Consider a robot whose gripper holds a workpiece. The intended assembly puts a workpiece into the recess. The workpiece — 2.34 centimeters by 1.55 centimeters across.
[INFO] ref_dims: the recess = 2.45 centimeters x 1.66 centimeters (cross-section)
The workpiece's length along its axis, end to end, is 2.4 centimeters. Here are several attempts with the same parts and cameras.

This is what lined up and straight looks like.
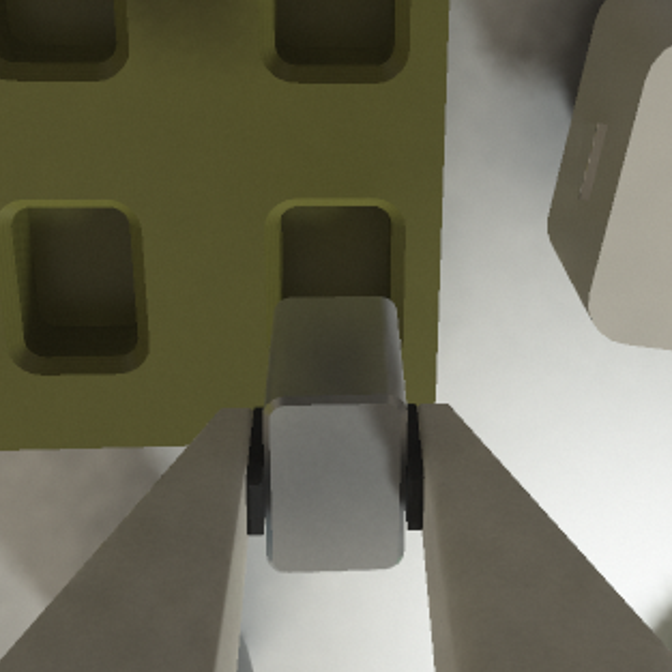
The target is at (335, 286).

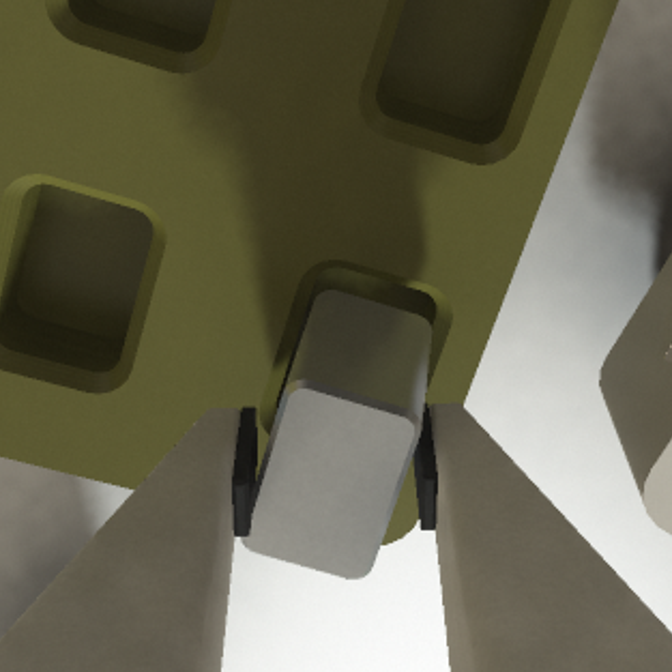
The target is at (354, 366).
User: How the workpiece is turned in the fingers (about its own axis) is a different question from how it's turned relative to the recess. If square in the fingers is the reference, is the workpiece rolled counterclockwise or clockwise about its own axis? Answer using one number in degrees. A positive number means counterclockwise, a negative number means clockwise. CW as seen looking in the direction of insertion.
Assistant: -16

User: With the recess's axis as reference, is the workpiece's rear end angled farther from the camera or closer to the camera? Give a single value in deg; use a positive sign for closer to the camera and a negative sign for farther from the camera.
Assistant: 1

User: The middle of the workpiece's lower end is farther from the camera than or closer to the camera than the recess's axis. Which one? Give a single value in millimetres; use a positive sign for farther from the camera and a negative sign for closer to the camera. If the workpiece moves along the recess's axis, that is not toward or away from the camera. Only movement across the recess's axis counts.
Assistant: 0.0

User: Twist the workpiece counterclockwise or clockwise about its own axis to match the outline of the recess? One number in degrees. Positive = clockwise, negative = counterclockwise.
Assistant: 1

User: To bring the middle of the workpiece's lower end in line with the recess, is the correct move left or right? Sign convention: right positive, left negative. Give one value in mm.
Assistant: 0.0

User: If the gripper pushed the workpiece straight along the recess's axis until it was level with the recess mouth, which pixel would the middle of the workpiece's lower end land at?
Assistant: (354, 366)

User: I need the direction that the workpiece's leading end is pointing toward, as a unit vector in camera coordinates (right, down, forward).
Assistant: [0.02, -0.33, 0.94]

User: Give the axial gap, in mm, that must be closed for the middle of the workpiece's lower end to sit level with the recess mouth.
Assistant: 3.2 mm

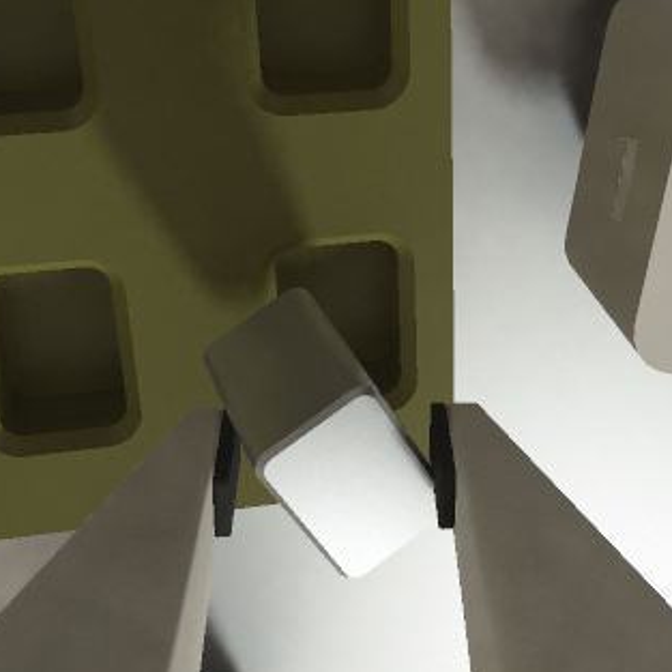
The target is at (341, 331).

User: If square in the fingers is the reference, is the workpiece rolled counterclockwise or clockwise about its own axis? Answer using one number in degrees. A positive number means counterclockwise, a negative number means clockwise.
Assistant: 29

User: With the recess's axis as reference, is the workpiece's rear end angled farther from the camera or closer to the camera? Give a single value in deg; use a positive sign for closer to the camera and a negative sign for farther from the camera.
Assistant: -4

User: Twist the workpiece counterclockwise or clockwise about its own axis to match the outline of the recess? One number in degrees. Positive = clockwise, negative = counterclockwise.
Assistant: 27

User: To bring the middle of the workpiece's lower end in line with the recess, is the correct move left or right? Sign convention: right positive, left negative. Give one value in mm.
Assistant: 7.2

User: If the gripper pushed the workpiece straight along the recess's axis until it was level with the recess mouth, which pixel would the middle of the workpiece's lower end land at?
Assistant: (288, 336)

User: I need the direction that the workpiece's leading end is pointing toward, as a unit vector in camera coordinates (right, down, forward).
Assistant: [-0.42, -0.39, 0.82]

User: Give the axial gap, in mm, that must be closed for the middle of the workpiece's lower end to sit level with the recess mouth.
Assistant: 10.1 mm

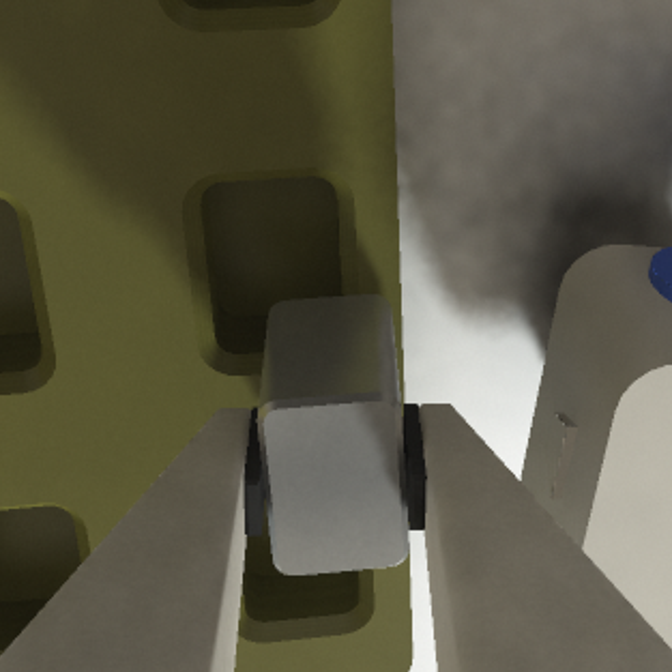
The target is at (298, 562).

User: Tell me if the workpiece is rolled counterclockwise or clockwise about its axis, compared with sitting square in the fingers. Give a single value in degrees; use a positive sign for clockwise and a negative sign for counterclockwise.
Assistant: -4

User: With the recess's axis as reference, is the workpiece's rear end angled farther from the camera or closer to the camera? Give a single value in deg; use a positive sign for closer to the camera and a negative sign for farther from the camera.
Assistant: 2

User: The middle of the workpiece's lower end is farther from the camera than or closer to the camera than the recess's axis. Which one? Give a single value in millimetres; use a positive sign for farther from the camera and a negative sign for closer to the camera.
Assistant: -31.3

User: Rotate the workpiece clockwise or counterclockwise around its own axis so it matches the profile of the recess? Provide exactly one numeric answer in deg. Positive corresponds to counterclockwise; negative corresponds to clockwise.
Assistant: -1

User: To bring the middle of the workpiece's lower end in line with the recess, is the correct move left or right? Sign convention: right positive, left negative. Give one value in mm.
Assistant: -5.8

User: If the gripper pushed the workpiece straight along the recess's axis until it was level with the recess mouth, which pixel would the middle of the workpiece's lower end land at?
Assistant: (335, 371)

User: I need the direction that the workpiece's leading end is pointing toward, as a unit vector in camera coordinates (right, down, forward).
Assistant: [-0.10, -0.37, 0.92]

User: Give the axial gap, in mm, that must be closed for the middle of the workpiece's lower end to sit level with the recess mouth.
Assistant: 0.8 mm

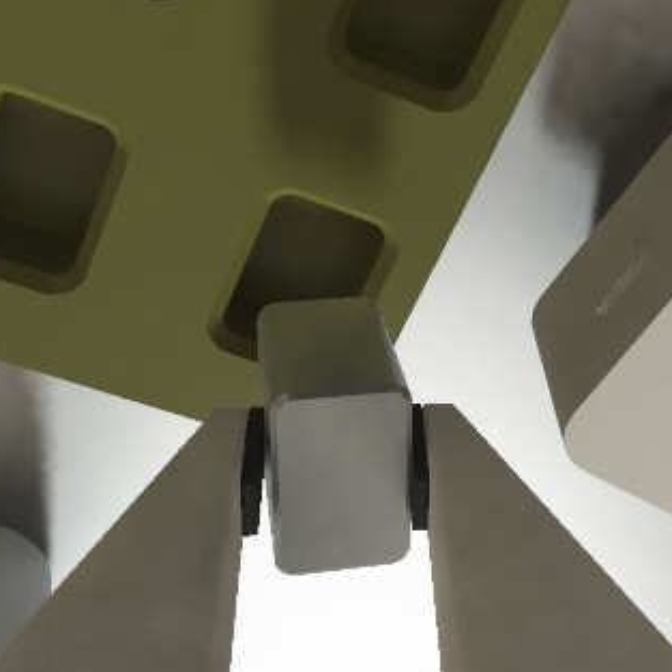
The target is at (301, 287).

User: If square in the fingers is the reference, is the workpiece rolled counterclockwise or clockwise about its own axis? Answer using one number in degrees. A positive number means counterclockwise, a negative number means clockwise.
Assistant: 0

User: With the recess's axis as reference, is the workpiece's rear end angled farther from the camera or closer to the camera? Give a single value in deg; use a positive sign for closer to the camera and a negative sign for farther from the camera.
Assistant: 10

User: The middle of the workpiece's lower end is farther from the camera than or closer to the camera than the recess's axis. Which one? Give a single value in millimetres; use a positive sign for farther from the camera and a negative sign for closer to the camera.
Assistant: 4.2

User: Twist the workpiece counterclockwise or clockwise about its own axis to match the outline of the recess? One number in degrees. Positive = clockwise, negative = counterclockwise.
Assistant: 22

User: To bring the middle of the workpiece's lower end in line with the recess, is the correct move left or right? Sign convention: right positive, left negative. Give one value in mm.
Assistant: -3.6

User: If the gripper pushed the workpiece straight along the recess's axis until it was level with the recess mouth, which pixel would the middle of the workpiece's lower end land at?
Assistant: (325, 315)

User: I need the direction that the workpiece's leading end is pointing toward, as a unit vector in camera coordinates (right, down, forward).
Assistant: [-0.22, -0.32, 0.92]

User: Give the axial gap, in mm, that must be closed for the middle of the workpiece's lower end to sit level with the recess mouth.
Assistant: 15.0 mm

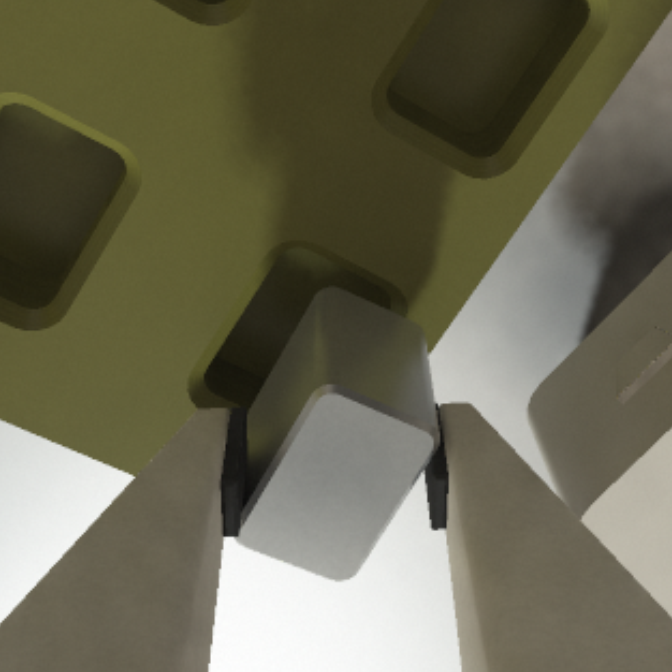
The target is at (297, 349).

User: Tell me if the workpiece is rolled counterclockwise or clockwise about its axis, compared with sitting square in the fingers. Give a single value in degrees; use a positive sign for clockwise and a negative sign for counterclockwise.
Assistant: 28

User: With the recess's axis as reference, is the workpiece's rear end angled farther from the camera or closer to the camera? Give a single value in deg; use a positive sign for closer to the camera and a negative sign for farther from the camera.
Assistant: 1

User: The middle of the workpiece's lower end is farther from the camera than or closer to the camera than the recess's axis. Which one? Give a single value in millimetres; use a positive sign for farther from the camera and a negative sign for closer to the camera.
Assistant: 2.4

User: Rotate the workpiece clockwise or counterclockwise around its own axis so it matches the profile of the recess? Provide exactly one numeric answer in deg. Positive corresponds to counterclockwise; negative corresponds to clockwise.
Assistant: -3

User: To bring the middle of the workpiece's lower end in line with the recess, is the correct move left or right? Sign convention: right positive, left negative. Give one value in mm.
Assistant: -4.8

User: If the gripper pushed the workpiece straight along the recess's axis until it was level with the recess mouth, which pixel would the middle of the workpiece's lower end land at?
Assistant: (334, 363)

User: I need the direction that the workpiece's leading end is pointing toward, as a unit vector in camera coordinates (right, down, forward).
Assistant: [-0.10, -0.37, 0.92]

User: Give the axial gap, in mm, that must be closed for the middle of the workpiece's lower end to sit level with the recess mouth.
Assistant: 3.0 mm

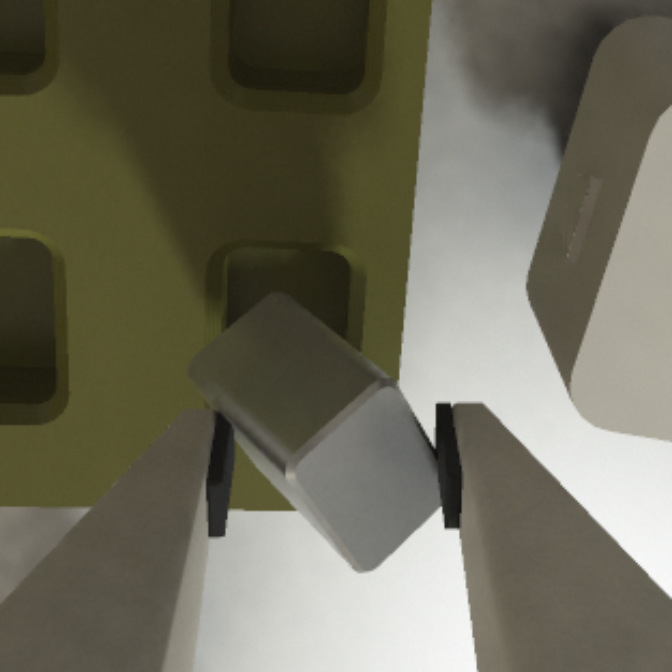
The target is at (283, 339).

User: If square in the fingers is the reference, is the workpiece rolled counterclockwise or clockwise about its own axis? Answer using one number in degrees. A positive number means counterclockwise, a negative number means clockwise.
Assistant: 27

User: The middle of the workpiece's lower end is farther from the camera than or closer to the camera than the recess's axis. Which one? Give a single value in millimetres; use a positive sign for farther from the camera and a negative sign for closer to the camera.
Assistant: 2.1

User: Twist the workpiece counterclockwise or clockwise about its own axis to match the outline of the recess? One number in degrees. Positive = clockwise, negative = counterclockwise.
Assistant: 31

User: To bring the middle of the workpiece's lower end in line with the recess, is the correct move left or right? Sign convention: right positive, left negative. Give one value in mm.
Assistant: 1.3

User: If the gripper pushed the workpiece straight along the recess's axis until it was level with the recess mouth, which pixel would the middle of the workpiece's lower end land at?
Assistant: (272, 353)

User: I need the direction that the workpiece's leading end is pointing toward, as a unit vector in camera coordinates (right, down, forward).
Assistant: [-0.61, -0.35, 0.71]

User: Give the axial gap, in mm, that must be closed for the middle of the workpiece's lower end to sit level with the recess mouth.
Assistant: 7.2 mm

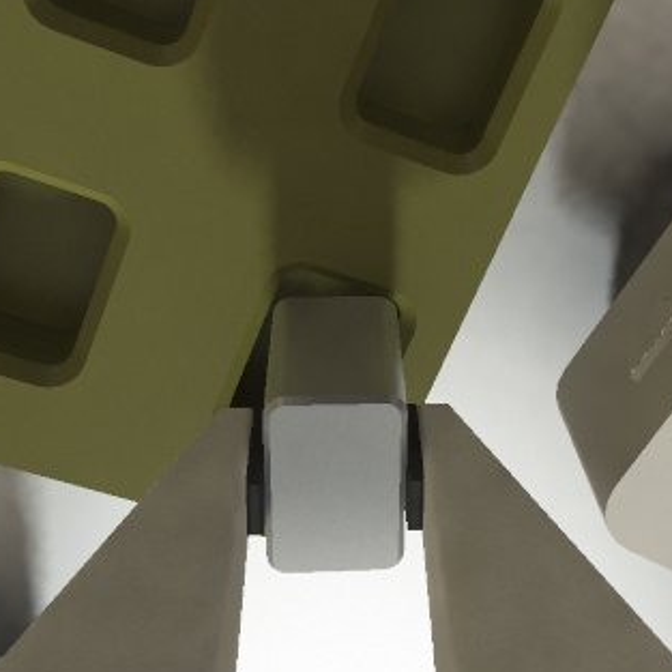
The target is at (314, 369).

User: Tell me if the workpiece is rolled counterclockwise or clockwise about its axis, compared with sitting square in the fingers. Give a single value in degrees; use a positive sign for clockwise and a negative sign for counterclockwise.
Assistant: 0

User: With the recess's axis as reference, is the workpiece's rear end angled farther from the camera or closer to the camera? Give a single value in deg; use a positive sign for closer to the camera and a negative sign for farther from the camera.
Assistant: 0

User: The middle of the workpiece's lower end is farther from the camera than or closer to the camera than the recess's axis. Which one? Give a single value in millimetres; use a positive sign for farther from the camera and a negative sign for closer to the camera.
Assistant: -0.5

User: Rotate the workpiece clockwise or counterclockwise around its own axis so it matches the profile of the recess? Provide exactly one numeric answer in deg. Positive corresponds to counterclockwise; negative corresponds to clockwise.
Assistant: -21

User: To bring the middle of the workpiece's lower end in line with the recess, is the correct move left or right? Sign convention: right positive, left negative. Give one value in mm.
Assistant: -2.8

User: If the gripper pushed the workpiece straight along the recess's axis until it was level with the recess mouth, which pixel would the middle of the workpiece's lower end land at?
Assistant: (335, 366)

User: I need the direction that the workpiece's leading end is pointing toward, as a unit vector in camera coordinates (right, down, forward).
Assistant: [-0.10, -0.37, 0.92]

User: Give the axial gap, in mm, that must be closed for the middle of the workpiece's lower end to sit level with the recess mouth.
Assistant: 2.3 mm
